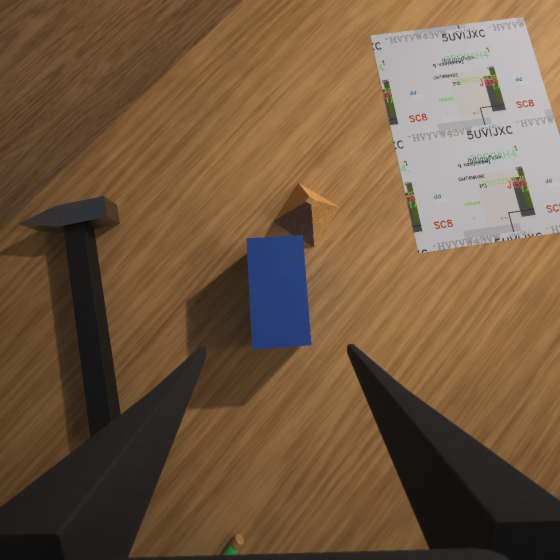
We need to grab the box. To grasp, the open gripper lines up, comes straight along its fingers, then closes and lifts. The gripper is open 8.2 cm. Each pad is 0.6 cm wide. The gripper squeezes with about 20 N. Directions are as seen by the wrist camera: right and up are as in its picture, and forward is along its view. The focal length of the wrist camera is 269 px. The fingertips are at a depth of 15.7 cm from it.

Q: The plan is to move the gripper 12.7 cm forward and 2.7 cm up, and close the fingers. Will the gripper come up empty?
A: No.
